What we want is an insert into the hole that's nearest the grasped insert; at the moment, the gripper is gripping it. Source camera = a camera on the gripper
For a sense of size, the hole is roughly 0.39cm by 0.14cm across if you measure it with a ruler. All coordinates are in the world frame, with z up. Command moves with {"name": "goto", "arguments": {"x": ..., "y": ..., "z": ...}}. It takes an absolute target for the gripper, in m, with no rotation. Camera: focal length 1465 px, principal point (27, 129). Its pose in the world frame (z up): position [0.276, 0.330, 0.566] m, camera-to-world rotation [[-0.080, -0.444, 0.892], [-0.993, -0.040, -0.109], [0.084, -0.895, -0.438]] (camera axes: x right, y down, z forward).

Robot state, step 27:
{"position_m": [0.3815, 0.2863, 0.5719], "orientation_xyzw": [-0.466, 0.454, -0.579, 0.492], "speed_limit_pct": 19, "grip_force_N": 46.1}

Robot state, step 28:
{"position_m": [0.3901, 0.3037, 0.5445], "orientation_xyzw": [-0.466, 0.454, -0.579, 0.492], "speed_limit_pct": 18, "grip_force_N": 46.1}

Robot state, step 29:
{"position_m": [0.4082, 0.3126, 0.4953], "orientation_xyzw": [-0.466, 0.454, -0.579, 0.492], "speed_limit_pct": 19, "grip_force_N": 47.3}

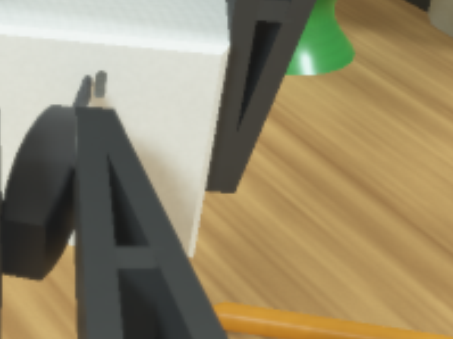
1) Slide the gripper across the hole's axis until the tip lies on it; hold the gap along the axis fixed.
{"name": "goto", "arguments": {"x": 0.4080, "y": 0.3111, "z": 0.4953}}
